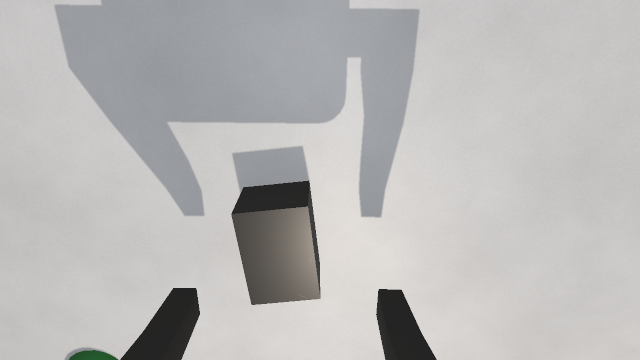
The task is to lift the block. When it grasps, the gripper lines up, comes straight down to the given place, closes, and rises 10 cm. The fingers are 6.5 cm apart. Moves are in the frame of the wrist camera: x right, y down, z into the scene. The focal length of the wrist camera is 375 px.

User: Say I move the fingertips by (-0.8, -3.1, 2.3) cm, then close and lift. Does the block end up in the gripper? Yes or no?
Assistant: Yes
